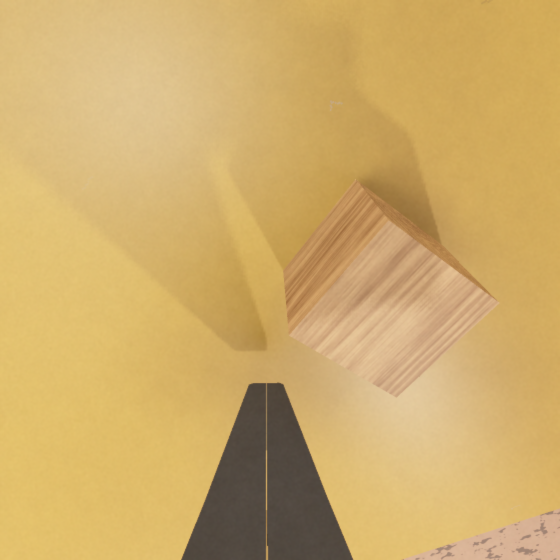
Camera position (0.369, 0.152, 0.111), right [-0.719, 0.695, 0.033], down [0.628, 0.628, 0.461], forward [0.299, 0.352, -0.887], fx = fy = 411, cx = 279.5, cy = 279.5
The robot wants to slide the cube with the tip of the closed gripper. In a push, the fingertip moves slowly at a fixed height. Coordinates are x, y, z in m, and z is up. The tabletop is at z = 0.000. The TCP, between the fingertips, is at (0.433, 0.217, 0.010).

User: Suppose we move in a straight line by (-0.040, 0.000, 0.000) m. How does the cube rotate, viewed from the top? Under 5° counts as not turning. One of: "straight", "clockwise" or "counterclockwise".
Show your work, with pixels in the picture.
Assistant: The push goes from (266, 387) to (363, 311).
In the picture, it goes mostly right.
The center of mass is at (375, 284). Projected to the push's height, it's at (369, 272).
The push's line passes below the center of mass.
Pushing right, below the center of mass, turns it counterclockwise.
Answer: counterclockwise

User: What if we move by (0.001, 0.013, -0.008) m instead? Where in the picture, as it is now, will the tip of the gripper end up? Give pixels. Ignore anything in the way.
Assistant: (290, 392)
